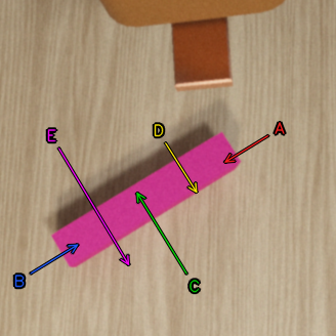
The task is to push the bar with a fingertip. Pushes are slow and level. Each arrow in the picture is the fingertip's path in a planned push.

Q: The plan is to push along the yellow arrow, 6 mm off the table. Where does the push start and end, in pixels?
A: From [165, 142] to [196, 191]

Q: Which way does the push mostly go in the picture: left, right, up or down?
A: down

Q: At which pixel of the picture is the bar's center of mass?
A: [147, 200]

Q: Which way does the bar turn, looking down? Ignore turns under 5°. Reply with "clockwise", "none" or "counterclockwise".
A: clockwise
